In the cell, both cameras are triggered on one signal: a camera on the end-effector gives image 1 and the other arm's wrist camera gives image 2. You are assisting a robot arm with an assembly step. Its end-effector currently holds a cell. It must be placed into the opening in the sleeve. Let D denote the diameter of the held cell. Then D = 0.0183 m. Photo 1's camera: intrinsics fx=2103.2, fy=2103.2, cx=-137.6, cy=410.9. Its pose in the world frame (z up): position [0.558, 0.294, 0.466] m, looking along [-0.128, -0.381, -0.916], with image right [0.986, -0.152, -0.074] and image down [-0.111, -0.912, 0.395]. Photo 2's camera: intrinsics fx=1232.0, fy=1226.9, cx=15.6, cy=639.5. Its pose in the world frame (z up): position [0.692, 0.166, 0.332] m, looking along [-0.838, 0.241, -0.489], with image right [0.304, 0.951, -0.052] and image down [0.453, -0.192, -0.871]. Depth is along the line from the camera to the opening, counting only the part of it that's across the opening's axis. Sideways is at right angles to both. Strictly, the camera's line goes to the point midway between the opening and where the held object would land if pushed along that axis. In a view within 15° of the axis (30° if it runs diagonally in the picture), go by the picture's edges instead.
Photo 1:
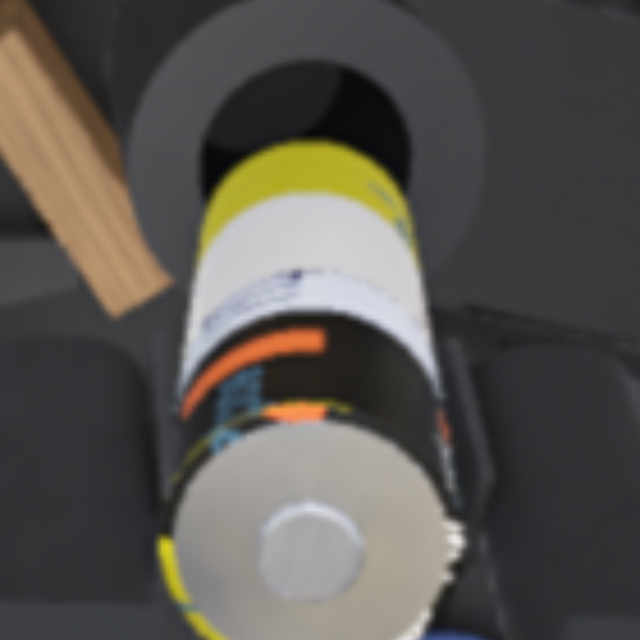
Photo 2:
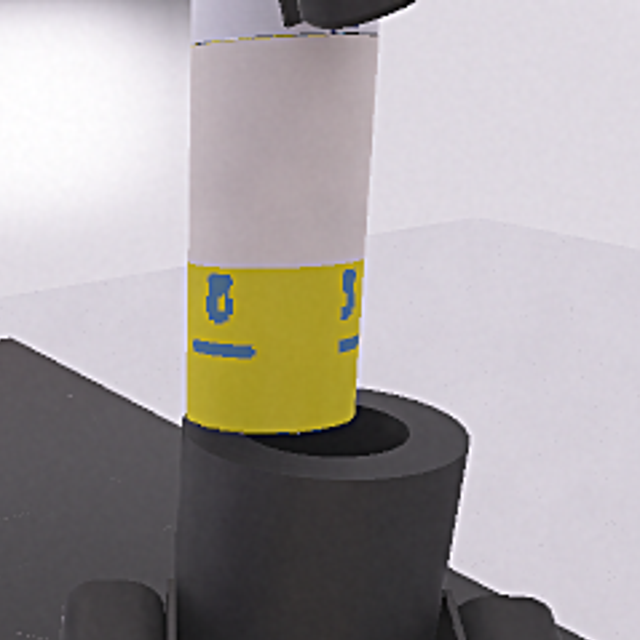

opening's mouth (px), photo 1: (304, 164)
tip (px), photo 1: (305, 241)
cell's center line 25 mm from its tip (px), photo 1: (306, 333)
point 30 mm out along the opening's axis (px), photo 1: (356, 263)
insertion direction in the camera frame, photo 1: [0.07, -0.36, 0.93]
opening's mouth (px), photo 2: (322, 427)
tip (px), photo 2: (268, 416)
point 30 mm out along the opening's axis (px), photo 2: (355, 143)
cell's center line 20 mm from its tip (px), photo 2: (276, 228)
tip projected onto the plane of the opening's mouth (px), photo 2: (267, 432)
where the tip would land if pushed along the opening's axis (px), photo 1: (303, 236)
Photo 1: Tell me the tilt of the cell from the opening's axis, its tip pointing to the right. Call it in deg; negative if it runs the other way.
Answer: 6
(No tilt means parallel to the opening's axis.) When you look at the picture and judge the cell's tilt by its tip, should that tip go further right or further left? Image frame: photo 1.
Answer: The tip should go further left.
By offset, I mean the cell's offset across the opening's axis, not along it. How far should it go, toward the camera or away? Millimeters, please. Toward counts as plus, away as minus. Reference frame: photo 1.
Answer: +6.0 mm
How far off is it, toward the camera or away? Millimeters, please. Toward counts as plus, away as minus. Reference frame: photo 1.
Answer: -6.0 mm
